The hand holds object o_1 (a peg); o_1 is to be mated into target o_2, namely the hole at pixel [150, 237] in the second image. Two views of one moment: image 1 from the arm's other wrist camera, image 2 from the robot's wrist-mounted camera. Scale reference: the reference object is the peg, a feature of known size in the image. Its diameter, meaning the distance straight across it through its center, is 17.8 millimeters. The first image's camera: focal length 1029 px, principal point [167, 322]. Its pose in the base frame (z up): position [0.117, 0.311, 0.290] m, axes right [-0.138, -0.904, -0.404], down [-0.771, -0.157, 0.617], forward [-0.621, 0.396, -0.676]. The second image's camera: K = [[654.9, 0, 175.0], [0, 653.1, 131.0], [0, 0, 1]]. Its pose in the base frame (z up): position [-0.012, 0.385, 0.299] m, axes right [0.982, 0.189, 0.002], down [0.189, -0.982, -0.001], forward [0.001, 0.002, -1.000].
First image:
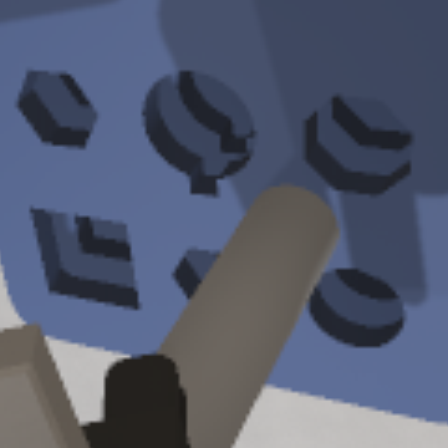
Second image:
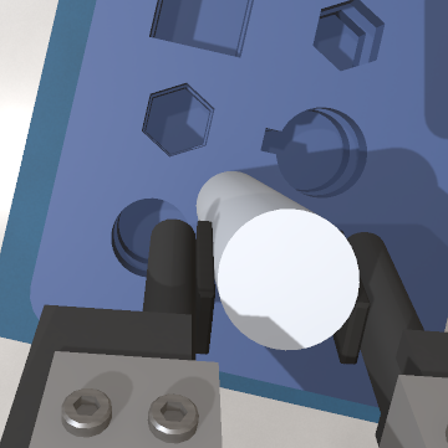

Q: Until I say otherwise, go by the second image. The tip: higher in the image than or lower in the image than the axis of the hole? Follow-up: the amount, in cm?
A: Higher, 0.8 cm
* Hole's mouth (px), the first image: [354, 309]
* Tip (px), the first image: [293, 225]
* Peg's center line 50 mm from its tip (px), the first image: [192, 401]
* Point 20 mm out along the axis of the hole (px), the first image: [324, 375]
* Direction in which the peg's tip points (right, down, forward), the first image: [0.40, -0.62, 0.68]
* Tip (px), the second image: [232, 206]
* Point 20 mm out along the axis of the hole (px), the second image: [147, 252]
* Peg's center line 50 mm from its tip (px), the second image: [257, 240]
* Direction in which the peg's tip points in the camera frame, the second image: [0.00, 0.00, 1.00]
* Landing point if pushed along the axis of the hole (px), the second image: [232, 206]
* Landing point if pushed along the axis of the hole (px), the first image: [294, 225]
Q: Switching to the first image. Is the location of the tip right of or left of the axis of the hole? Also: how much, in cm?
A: Left, 1.8 cm
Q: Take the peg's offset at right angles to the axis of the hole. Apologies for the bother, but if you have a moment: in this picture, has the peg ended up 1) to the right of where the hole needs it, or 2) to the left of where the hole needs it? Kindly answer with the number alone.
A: 2
